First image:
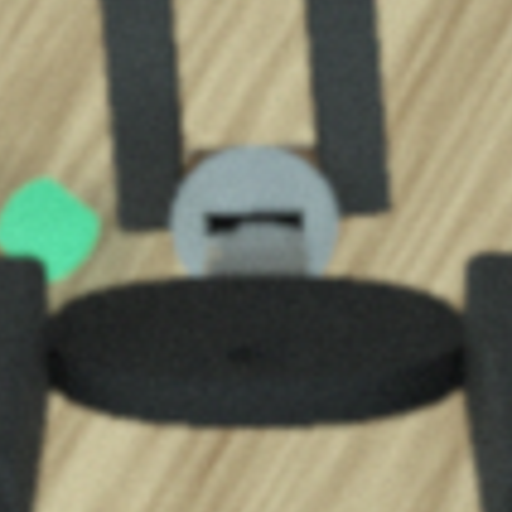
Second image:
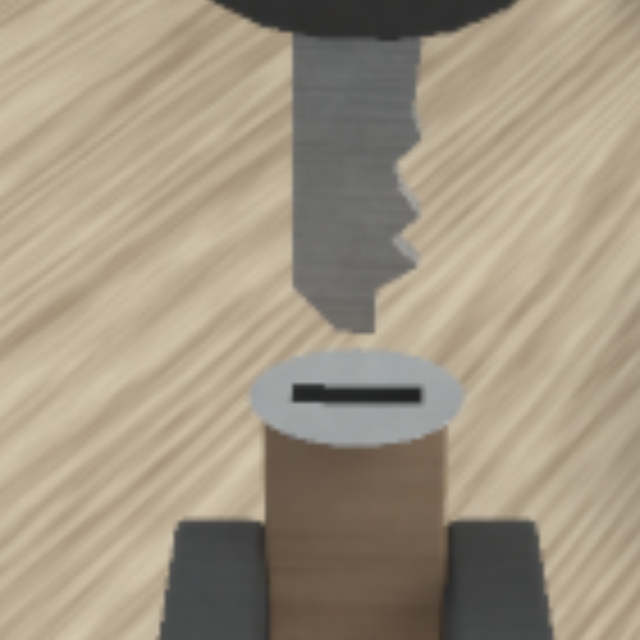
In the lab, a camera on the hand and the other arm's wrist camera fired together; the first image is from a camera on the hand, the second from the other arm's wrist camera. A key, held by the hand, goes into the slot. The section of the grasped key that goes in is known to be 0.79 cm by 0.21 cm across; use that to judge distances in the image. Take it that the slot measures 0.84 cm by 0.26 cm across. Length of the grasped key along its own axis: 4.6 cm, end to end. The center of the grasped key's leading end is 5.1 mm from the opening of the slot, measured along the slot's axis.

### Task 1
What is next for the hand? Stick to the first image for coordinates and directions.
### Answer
Turn the key 2° anticlockwise, as seen from its tail end. Then push it straight in.

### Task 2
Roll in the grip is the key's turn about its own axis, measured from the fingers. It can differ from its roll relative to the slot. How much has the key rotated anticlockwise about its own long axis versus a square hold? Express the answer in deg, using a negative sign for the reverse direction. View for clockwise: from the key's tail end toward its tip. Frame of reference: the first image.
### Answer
0
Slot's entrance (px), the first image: (254, 226)
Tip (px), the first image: (255, 236)
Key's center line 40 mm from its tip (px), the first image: (256, 375)
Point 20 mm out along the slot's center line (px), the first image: (257, 282)
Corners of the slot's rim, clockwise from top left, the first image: (203, 213), (304, 208), (305, 238), (205, 243)
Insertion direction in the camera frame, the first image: [-0.01, 0.03, 1.00]
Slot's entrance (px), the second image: (356, 395)
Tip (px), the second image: (356, 325)
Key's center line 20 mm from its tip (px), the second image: (359, 22)
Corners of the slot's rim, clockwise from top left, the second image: (292, 385), (421, 387), (422, 405), (290, 403)
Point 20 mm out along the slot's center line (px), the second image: (357, 101)
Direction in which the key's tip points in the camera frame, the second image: [-0.01, 0.96, 0.28]
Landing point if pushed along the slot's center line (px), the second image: (356, 396)
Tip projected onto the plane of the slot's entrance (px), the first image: (254, 224)

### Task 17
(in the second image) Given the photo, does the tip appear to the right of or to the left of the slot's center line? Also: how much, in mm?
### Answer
0.0 mm
